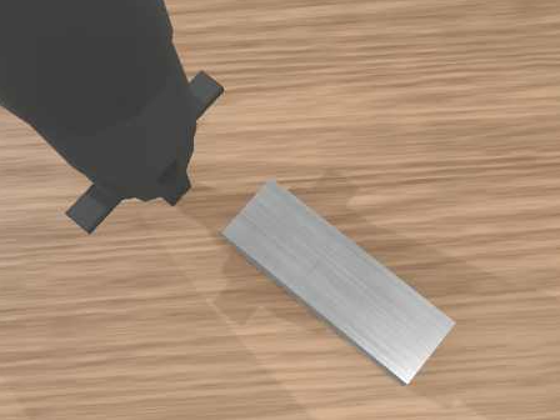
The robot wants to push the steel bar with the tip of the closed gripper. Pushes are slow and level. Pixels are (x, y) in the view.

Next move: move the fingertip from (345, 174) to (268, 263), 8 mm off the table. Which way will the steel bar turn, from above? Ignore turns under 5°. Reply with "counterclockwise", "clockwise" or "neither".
counterclockwise
